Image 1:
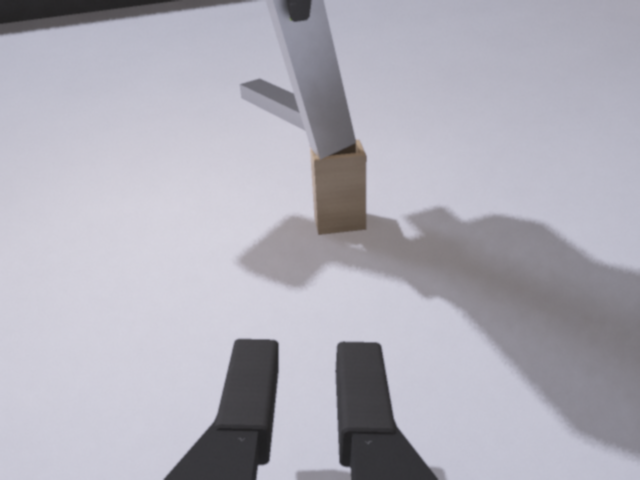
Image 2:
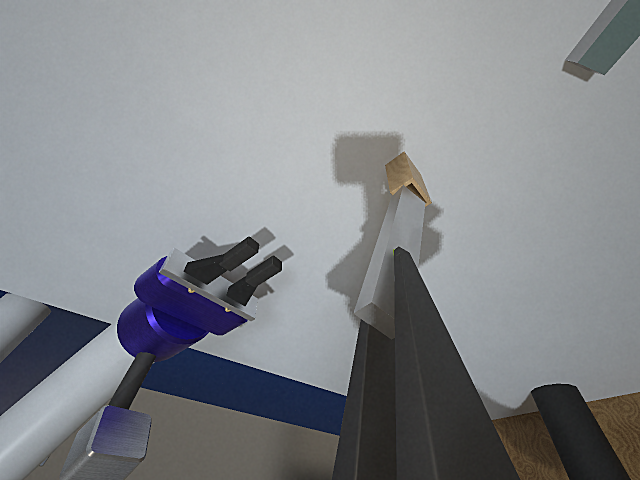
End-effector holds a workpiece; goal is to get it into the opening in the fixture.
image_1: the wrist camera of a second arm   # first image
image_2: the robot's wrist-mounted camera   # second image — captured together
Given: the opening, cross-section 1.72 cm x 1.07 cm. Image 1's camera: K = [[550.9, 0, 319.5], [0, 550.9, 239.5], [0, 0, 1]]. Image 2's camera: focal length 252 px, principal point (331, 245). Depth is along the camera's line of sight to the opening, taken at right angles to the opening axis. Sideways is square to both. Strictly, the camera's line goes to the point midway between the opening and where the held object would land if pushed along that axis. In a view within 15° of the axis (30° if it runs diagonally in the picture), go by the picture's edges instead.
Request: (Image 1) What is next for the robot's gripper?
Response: Swing the workpiece's back end 10.7° to the right and 10.4° away from the viewer, pivoting on its tip. Turn it 15.2° clockwise, as seen from its back end. Shift the workpiece 0.17 cm to the right and 0.16 cm away from the viewer. Then guide it straight in.
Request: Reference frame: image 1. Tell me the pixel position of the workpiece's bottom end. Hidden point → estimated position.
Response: (333, 145)
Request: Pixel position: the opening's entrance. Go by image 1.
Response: (337, 149)
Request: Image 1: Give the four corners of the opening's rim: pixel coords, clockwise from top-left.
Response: (315, 145), (355, 141), (360, 152), (318, 156)
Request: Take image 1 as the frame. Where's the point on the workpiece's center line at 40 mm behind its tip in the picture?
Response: (309, 55)
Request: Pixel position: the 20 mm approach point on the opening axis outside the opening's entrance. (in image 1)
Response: (336, 102)
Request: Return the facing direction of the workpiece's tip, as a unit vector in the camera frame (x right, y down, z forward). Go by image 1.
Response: [0.23, 0.68, 0.70]
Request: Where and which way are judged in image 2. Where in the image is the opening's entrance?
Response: (411, 198)
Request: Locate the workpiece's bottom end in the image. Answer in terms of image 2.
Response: (408, 199)
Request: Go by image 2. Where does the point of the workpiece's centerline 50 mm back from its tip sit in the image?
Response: (396, 254)
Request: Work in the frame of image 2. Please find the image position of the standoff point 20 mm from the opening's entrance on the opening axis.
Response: (417, 218)
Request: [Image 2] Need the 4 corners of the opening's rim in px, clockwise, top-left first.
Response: (395, 193), (411, 182), (427, 202), (410, 212)
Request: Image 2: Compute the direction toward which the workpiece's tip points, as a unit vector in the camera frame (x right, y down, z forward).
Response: [0.33, -0.60, 0.73]
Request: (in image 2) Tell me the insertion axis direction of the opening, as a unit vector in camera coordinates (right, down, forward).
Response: [0.08, -0.68, 0.73]
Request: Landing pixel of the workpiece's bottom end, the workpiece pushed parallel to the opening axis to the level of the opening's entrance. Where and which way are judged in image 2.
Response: (407, 197)
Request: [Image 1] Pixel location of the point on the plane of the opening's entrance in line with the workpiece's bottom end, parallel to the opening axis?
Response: (333, 150)
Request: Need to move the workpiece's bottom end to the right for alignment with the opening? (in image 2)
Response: yes
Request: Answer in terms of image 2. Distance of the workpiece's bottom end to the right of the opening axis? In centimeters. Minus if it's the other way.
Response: -0.19
